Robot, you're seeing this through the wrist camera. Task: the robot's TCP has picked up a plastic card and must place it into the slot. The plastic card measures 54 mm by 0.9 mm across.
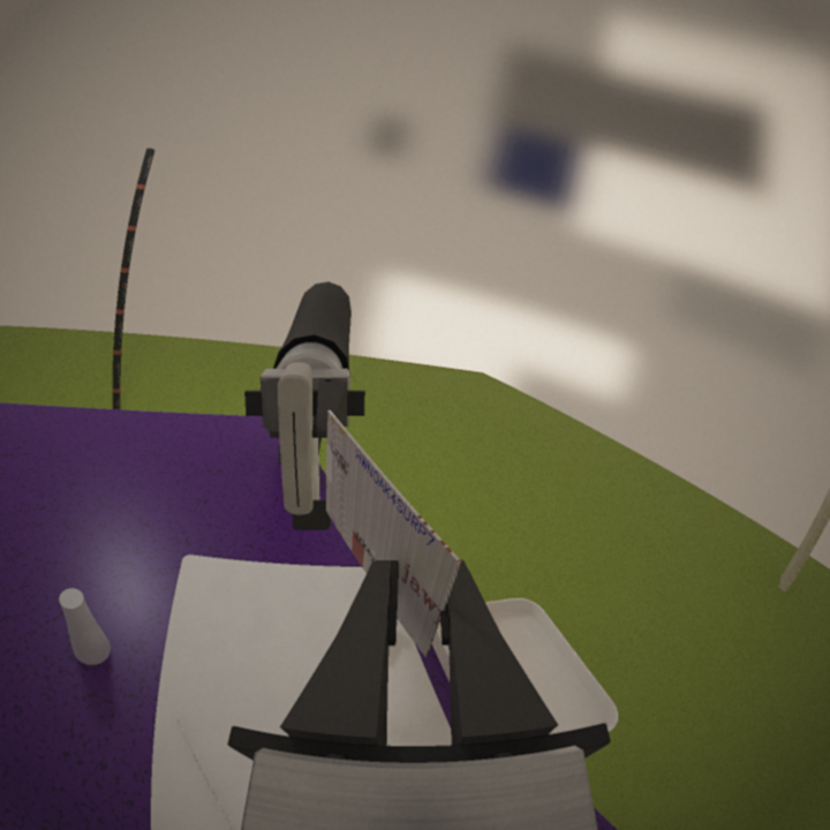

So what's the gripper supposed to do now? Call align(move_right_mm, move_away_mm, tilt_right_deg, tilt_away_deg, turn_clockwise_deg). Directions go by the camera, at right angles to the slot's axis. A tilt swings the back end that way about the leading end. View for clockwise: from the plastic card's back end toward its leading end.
align(-15.2, 14.4, -23, -10, 0)
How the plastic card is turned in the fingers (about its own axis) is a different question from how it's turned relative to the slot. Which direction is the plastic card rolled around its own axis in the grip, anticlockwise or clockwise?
Clockwise
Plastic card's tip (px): (327, 464)
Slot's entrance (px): (295, 462)
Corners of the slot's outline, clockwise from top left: (292, 414), (294, 414), (299, 505), (297, 505)
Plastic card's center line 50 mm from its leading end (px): (382, 541)
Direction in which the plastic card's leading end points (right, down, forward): [-0.53, -0.44, 0.73]
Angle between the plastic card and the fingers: 32°
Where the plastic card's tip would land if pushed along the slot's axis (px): (327, 439)
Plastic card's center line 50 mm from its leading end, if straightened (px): (328, 527)
